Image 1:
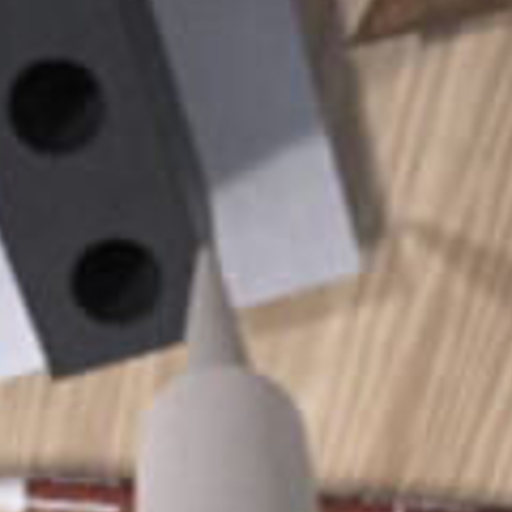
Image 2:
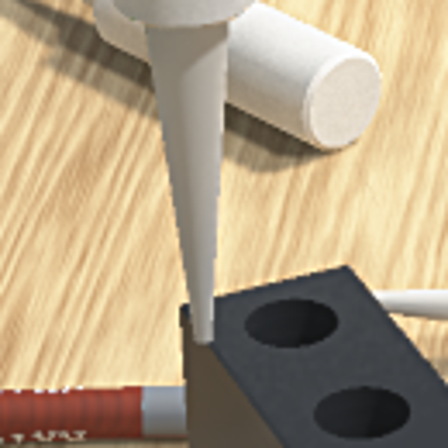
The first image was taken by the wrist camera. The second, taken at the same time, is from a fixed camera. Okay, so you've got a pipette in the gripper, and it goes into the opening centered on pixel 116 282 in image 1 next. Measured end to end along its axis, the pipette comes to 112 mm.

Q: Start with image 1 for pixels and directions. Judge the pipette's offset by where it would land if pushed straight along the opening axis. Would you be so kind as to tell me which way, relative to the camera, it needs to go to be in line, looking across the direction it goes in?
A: Away from the camera

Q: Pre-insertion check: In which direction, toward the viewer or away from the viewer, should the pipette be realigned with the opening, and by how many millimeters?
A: Away from the viewer, 3.7 mm

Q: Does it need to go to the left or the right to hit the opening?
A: left
